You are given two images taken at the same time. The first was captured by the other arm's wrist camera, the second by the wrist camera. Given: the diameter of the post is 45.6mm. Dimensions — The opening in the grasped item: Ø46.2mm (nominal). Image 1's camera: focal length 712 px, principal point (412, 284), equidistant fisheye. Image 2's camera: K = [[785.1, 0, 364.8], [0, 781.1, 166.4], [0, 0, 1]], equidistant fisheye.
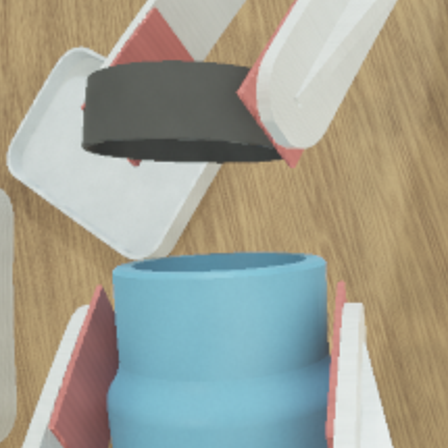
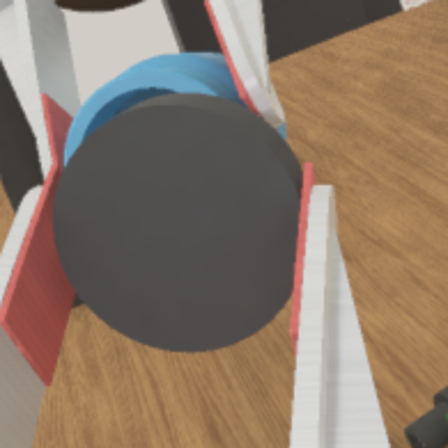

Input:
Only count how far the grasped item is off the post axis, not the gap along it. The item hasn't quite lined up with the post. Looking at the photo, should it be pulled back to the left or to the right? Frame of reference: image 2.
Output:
It should be pulled back to the left.
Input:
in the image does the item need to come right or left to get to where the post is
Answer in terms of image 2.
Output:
left
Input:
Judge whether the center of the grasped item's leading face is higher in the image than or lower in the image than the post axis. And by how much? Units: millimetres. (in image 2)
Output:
6 mm lower
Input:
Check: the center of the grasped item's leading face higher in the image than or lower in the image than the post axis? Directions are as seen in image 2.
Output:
Lower
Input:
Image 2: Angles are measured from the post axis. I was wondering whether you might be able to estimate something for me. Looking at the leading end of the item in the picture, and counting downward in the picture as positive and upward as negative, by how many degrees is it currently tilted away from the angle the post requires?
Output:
-5°
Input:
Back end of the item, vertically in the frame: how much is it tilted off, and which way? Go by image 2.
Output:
5°, down
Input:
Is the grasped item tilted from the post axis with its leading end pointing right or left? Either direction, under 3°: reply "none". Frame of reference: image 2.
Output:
none
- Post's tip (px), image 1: (218, 261)
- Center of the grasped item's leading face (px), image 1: (187, 152)
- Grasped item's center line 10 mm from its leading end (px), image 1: (190, 109)
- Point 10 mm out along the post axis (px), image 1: (217, 214)
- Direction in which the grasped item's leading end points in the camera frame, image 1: [-0.04, 1.00, 0.06]
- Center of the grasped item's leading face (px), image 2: (192, 210)
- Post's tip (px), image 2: (152, 166)
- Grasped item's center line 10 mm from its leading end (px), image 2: (181, 225)
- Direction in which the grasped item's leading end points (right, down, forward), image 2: [-0.01, -0.23, 0.97]
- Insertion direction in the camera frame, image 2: [-0.02, -0.15, 0.99]
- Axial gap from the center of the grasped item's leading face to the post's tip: 24 mm
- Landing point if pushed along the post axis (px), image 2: (211, 190)
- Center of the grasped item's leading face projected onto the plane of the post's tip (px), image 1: (190, 257)
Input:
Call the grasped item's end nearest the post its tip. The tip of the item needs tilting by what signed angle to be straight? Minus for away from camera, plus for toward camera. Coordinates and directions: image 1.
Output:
-3°
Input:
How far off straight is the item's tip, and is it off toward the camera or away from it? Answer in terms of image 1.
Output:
3°, toward the camera
